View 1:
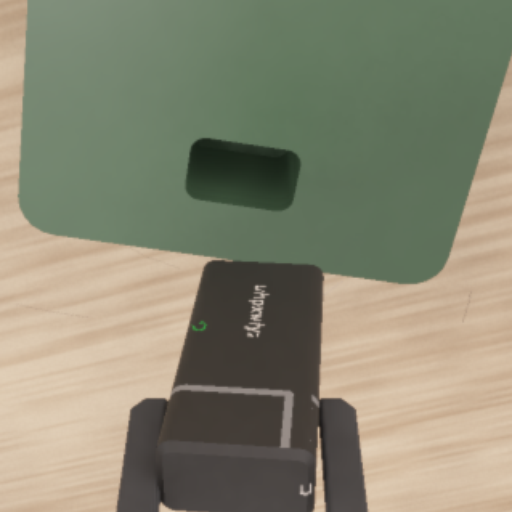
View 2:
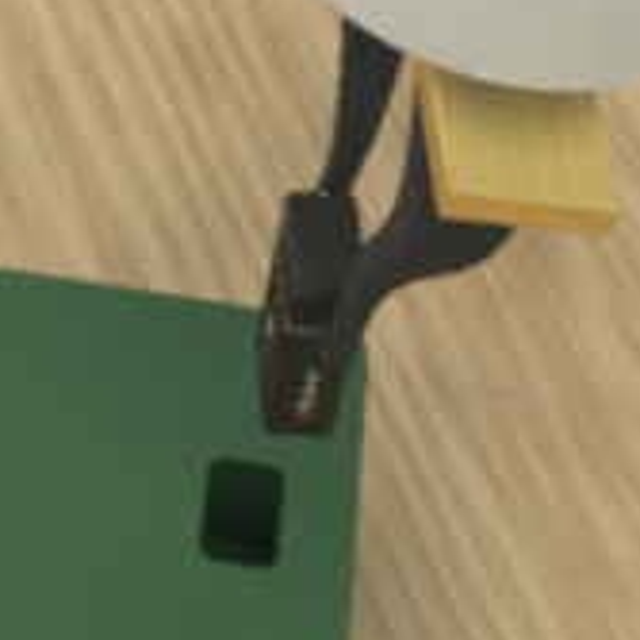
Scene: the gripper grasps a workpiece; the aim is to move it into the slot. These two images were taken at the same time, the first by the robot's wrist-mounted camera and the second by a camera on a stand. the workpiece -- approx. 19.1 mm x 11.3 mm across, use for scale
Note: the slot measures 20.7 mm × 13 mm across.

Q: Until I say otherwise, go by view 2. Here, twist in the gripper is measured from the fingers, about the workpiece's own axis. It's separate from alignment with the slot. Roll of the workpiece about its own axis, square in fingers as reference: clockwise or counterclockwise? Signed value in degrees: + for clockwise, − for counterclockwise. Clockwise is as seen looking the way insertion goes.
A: 0
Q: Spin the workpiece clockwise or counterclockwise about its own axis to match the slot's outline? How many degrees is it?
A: Clockwise, 9 degrees
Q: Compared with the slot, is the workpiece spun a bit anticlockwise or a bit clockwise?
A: anticlockwise
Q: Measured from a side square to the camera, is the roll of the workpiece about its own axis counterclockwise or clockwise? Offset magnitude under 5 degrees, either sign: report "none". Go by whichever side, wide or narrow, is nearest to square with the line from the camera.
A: Counterclockwise
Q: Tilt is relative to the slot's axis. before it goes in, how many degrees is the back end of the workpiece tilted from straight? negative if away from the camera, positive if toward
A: +5°
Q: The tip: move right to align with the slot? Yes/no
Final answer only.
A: No
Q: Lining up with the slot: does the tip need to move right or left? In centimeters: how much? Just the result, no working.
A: Left, 0.5 cm
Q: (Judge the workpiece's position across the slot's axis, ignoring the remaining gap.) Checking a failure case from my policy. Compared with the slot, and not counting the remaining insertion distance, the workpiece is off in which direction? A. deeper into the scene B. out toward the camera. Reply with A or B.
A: A
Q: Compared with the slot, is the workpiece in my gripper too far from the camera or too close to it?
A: It's too far from the camera.
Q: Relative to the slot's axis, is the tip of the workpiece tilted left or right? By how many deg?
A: Left, 1 degree
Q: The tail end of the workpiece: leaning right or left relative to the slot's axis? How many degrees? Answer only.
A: Right, 1 degree
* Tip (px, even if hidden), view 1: (263, 289)
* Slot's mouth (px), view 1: (242, 175)
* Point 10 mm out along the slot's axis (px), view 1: (242, 200)
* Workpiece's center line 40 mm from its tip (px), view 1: (237, 471)
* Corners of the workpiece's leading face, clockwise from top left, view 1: (209, 261), (318, 266), (316, 316), (210, 310)
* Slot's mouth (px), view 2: (242, 512)
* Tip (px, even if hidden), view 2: (293, 386)
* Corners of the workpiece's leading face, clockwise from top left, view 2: (259, 339), (318, 341), (328, 435), (268, 433)
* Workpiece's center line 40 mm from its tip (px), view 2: (324, 249)
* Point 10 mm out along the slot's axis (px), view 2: (248, 477)
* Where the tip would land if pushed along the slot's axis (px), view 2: (274, 495)
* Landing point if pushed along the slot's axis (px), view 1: (261, 201)
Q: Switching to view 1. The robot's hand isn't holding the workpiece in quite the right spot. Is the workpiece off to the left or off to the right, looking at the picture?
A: It's off to the right.
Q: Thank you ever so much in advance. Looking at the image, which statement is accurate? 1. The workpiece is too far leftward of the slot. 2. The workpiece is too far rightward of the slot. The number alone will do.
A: 2
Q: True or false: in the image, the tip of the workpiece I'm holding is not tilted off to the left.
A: True
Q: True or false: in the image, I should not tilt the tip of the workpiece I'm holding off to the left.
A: False
